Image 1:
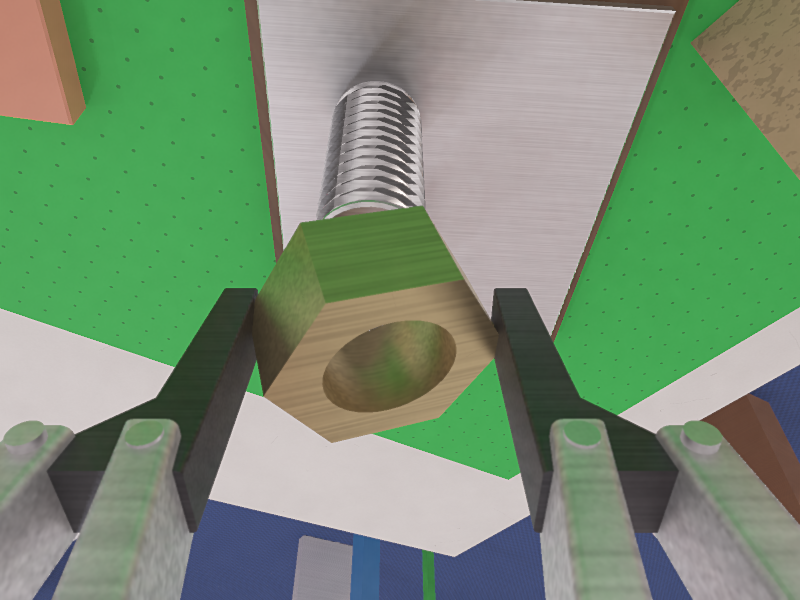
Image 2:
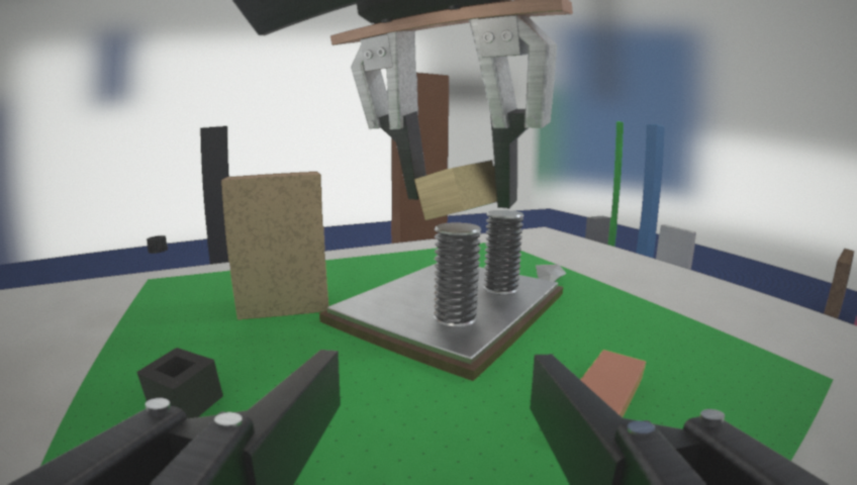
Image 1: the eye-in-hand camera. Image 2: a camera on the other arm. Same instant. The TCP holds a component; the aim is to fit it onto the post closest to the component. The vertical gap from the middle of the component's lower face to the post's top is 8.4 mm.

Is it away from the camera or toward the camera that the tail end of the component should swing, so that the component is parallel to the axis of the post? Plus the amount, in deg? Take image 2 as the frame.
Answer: 8° toward
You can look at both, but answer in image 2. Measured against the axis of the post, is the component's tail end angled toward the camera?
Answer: no
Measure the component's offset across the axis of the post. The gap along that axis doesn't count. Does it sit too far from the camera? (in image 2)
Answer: Yes.
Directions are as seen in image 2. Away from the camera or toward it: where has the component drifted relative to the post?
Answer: Away from it
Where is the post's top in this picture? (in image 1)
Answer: (370,249)
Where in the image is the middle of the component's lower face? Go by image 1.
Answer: (361,291)
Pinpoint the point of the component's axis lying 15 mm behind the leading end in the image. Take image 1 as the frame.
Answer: (382,347)
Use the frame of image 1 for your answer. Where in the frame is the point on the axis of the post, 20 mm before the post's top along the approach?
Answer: (366,323)
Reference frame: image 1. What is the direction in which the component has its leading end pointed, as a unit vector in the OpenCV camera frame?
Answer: [-0.30, -0.68, 0.66]
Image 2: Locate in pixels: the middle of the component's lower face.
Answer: (464,209)
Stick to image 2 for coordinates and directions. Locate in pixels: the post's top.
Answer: (458,226)
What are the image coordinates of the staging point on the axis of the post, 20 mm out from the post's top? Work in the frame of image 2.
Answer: (458,187)
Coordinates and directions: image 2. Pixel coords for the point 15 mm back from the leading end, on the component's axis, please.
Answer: (457,181)
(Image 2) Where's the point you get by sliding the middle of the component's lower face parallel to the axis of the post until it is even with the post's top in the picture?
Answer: (464,226)
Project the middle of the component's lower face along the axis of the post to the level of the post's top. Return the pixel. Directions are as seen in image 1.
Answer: (363,262)
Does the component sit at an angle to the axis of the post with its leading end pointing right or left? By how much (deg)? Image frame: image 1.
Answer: 17° left
